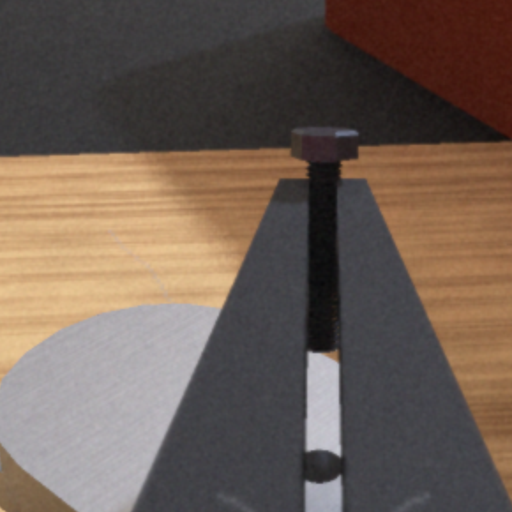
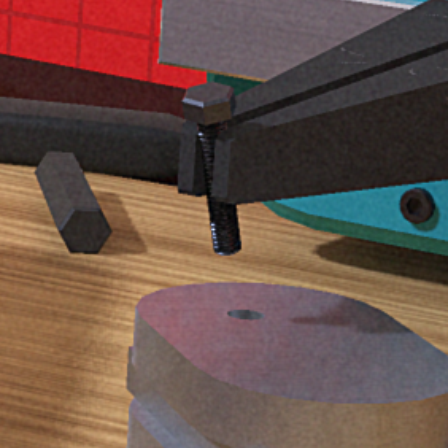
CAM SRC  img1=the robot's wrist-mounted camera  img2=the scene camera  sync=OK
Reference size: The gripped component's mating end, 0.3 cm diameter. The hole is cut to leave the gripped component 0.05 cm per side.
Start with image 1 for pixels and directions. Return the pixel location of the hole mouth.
(319, 466)
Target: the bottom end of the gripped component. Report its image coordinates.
(320, 348)
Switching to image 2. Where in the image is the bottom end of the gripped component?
(227, 249)
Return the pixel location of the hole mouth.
(245, 314)
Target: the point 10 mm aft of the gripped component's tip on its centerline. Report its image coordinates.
(216, 161)
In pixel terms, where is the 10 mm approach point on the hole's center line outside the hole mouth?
(253, 220)
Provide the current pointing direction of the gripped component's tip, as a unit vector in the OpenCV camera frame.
[0.06, 0.84, 0.53]
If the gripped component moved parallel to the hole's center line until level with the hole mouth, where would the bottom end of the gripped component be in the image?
(222, 323)
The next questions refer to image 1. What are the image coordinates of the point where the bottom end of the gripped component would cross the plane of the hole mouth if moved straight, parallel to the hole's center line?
(320, 426)
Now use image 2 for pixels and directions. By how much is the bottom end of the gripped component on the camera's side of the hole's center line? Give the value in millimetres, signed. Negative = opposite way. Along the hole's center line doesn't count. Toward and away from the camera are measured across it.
4.2
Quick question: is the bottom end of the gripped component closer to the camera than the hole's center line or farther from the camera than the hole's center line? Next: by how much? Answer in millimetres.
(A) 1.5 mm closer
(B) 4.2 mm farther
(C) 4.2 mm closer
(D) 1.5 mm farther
C
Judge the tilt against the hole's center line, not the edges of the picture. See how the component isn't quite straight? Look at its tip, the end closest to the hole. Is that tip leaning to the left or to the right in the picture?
Right
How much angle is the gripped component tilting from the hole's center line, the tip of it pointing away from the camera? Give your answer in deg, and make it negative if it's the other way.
16
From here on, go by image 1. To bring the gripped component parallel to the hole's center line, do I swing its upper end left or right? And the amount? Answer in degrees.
1° left
